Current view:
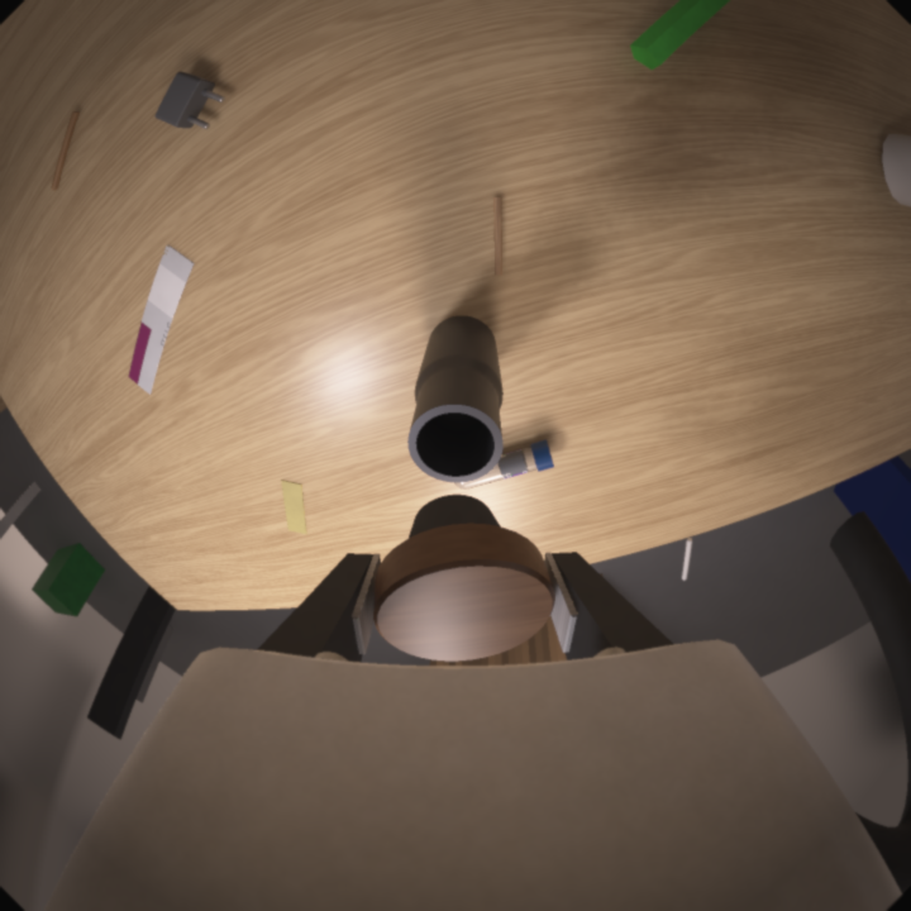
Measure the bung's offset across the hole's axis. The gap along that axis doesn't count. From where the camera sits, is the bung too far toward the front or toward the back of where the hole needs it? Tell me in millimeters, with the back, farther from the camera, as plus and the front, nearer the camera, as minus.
-5 mm
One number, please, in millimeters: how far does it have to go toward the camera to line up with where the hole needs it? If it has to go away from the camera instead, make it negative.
-5 mm
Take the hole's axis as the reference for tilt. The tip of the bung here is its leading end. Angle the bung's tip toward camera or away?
toward
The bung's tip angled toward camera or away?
away
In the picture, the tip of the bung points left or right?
left
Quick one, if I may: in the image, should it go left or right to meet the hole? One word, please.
left
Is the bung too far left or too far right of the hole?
right
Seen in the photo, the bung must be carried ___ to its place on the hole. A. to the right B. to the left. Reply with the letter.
B
